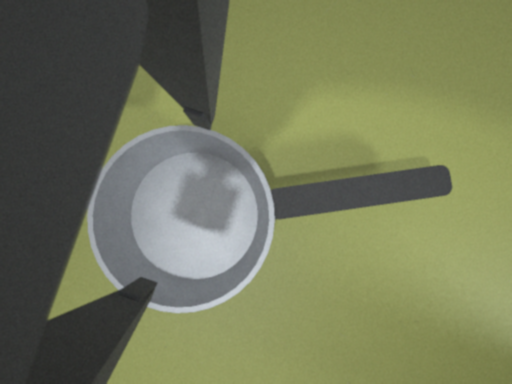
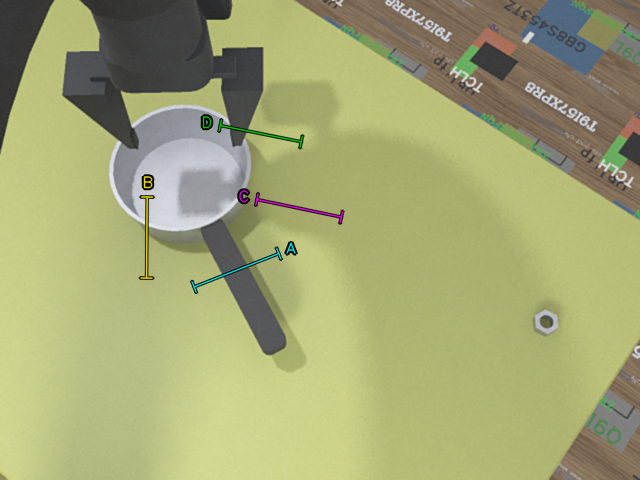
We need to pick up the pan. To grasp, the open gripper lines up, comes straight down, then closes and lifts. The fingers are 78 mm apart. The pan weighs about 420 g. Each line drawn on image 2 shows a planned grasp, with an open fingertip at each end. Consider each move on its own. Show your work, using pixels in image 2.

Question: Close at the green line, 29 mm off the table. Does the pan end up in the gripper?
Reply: Open fingertips: (220, 125) and (301, 141)
Way in: a finger hits the pan at (218, 113).
Answer: No

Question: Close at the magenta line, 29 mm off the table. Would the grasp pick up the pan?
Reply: Open fingertips: (256, 199) and (341, 217)
Way in: a finger hits the pan at (245, 189).
Answer: No
